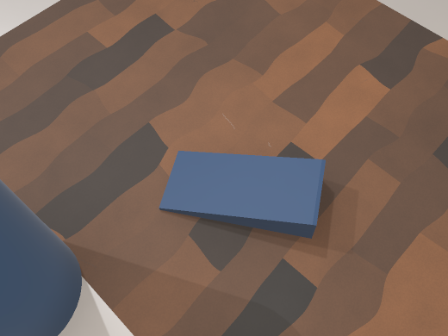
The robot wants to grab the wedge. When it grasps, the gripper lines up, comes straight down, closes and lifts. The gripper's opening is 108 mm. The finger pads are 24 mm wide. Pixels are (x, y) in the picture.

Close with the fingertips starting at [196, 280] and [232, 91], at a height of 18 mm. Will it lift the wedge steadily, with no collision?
No.
